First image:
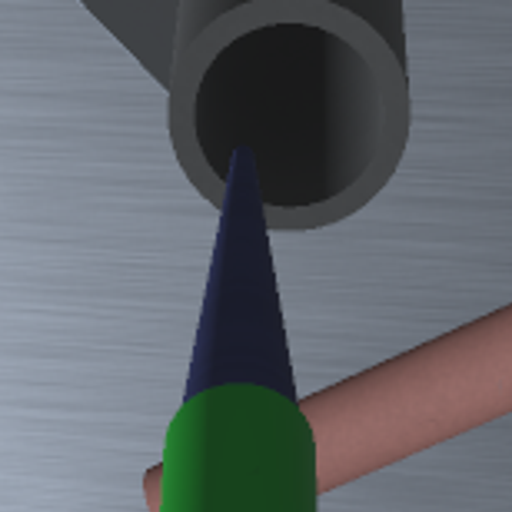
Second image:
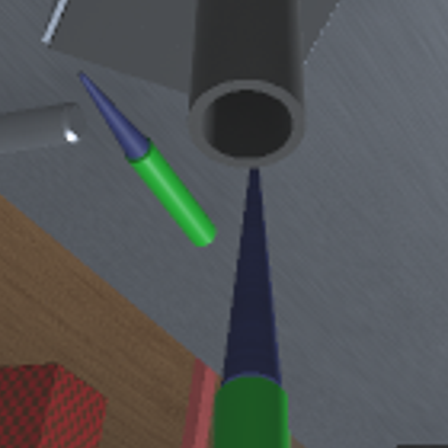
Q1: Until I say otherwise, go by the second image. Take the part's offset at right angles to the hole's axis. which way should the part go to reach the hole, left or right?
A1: left
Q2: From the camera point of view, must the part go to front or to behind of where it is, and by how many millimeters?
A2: To front, 2.7 mm
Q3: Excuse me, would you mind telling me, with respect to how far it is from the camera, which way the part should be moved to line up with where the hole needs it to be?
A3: Nearer the camera
